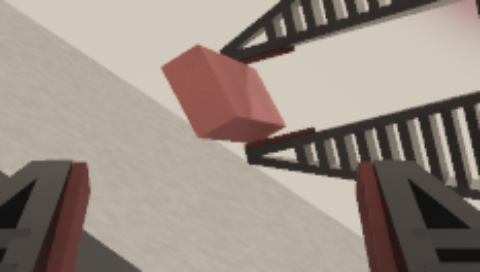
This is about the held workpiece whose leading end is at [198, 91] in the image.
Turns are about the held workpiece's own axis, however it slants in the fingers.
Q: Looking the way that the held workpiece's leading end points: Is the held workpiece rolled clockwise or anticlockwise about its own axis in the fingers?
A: clockwise

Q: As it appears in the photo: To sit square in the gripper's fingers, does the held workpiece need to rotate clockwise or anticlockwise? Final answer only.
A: clockwise

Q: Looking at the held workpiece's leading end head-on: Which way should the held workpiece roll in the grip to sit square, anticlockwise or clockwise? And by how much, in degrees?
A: 15.6° clockwise

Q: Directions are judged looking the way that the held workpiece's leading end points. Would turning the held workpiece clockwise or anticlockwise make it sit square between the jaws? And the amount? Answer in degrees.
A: 15.6° anticlockwise
